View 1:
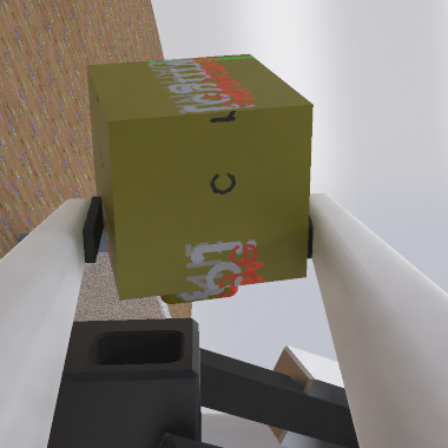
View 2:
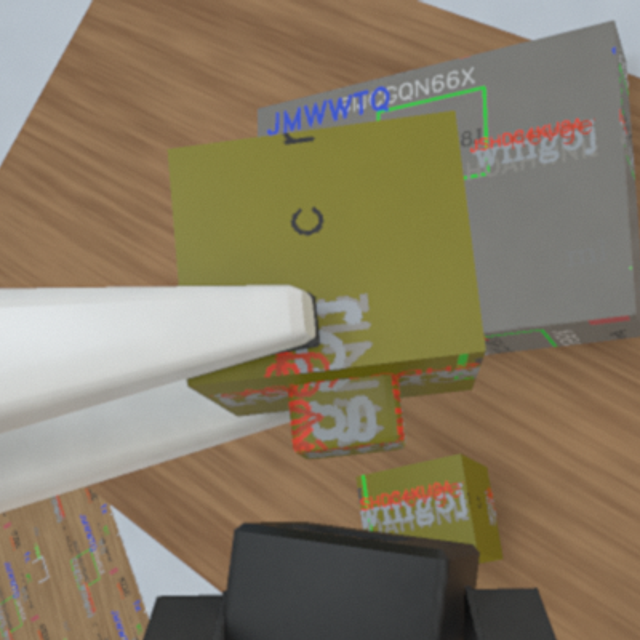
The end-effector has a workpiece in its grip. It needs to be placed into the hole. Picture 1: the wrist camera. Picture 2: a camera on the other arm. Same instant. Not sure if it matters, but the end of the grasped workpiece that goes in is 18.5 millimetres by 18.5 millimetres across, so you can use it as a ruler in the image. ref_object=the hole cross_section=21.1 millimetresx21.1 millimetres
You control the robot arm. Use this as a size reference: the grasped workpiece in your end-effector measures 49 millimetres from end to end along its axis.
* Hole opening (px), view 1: (137, 346)

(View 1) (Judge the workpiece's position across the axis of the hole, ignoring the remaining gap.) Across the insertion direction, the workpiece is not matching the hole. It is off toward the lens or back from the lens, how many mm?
Back from the lens, 2.6 mm.

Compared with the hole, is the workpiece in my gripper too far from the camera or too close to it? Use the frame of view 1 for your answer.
It's too far from the camera.

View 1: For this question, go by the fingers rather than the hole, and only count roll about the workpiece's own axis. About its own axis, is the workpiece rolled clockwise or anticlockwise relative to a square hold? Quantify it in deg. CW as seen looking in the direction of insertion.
12° anticlockwise

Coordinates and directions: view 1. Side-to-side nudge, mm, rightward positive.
-14.1 mm

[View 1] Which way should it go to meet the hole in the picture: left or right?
Left

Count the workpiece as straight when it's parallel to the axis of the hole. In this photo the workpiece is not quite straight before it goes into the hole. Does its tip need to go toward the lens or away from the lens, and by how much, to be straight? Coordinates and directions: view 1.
Toward the lens, 13°
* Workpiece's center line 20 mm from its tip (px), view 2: (340, 336)
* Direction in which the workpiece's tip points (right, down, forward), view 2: [0.10, 0.99, -0.14]
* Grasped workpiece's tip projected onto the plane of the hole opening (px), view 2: (341, 536)

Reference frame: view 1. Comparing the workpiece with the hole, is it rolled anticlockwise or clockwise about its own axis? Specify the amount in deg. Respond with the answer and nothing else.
12° anticlockwise

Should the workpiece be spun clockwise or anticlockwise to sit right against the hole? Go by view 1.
clockwise
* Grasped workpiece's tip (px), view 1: (193, 282)
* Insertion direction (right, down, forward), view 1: [0.03, 0.98, 0.17]
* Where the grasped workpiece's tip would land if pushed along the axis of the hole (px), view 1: (195, 340)
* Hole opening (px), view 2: (346, 532)
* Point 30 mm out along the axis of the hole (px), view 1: (131, 224)
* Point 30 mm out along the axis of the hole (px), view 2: (365, 372)
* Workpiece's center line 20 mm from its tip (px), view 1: (191, 206)
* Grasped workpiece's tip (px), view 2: (352, 450)
